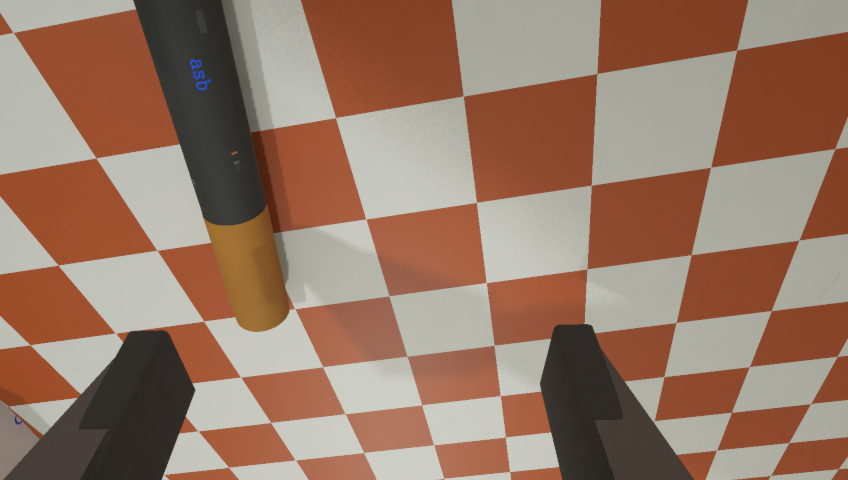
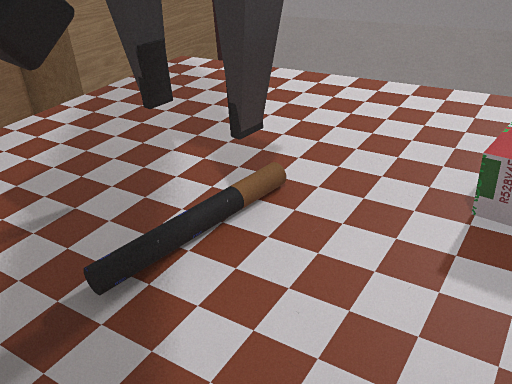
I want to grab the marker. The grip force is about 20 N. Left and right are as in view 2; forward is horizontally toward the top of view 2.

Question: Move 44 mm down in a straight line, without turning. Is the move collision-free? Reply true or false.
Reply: false
